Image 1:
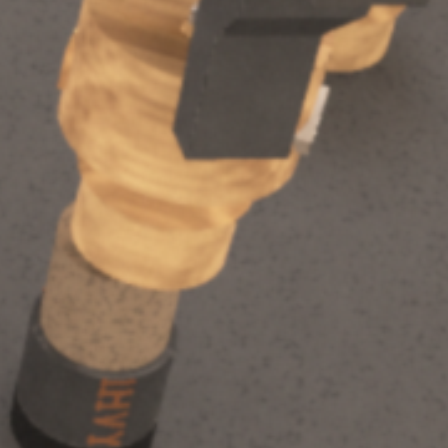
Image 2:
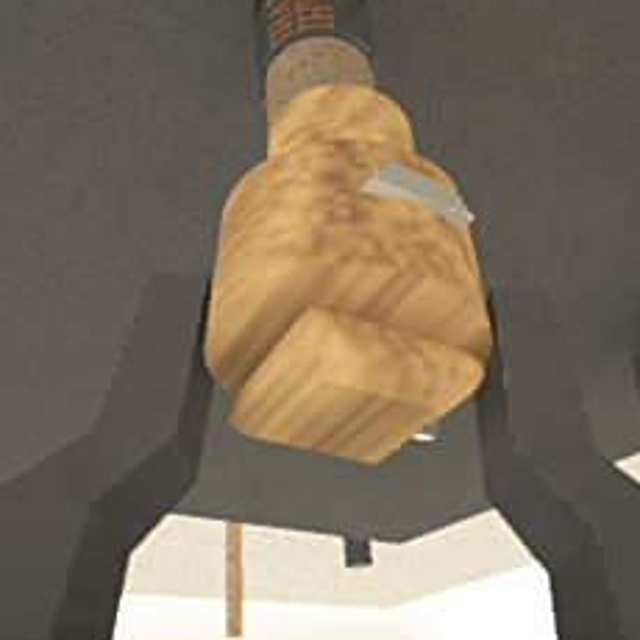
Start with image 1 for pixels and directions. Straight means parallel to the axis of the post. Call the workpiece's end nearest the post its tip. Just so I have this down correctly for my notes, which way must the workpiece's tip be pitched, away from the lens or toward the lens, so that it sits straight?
Away
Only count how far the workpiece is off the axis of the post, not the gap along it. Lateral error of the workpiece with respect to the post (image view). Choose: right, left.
Right
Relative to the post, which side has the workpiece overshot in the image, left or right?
Right
